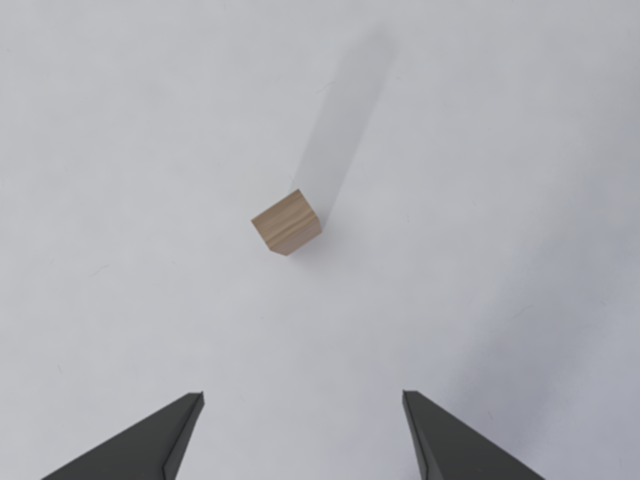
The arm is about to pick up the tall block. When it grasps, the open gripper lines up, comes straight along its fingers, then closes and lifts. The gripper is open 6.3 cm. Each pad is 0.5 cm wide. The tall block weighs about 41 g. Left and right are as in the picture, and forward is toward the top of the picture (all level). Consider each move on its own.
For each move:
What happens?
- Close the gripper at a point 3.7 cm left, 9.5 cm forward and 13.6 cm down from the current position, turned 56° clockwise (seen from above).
A finger hits the tall block on the way in.
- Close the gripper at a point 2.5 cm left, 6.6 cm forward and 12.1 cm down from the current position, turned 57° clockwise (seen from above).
It's held firmly, and lifts cleanly.
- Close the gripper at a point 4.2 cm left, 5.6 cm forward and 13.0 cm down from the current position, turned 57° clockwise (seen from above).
The fingers miss it, and close on air.
